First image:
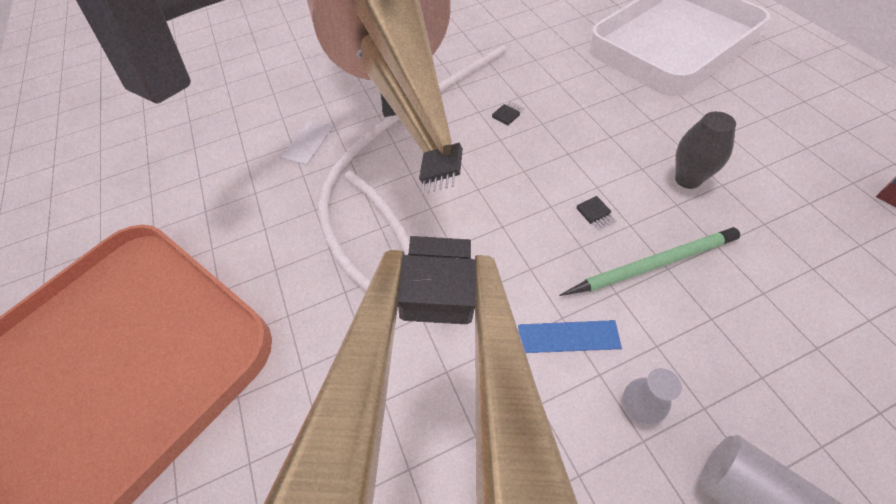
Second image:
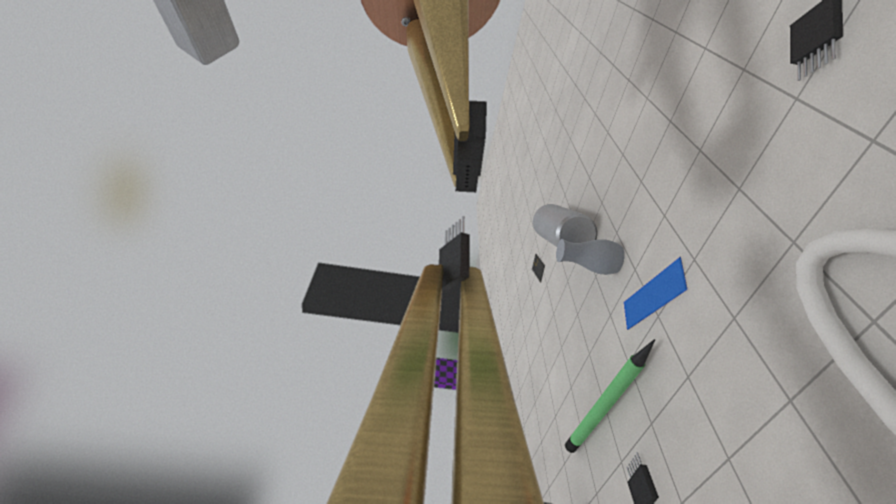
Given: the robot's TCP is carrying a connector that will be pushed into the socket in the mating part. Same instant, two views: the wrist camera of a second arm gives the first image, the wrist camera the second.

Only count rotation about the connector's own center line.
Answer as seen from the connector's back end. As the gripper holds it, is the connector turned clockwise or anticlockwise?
clockwise
